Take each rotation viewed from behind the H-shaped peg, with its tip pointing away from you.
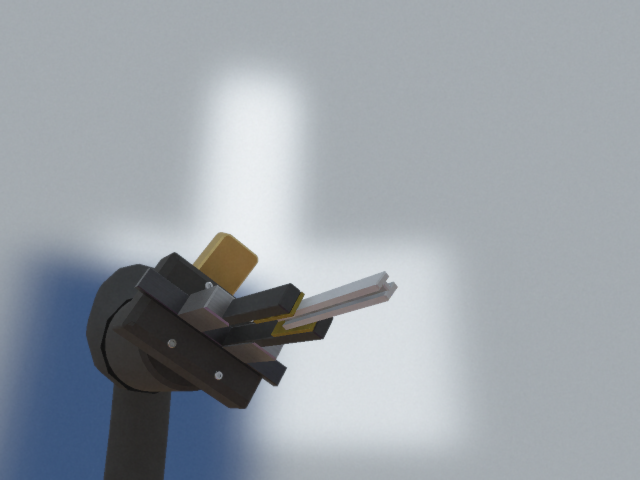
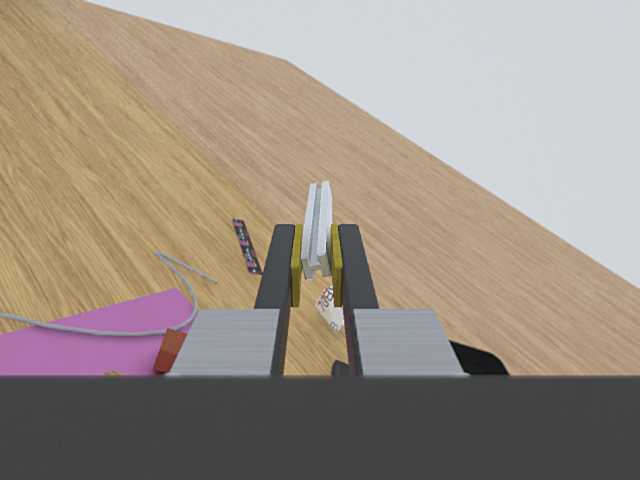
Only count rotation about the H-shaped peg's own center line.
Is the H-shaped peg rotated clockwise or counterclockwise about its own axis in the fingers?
counterclockwise
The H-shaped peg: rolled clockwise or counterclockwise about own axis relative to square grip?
counterclockwise
